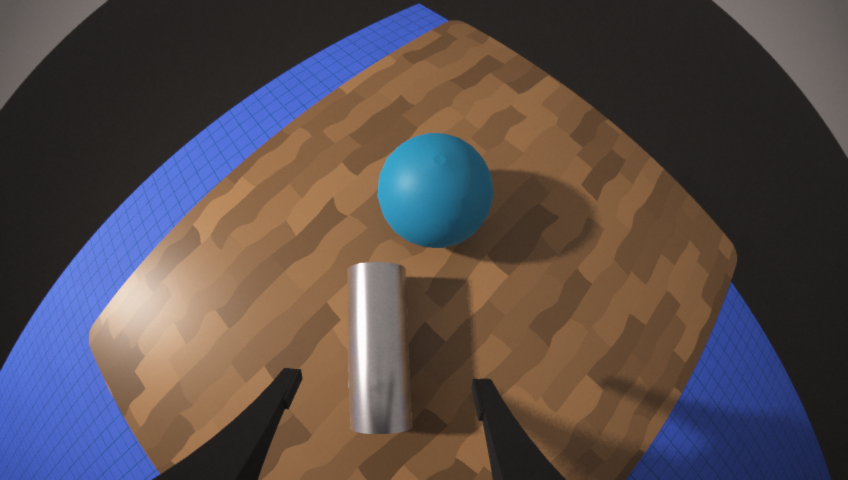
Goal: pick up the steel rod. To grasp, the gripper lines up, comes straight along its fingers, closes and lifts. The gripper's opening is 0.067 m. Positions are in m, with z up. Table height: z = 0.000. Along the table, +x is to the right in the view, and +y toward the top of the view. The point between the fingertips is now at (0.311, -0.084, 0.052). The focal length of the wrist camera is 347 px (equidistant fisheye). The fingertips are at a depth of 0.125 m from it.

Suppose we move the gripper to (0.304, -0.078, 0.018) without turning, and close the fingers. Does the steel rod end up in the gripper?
Yes

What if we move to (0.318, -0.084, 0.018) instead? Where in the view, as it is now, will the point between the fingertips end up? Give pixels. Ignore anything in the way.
(403, 376)

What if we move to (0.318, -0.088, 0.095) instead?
(397, 404)

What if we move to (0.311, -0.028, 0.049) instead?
(389, 245)

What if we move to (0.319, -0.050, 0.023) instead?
(407, 306)

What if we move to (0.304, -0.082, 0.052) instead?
(365, 374)

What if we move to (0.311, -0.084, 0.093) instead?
(374, 390)

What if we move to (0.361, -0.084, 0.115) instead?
(584, 389)

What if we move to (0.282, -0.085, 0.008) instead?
(335, 374)
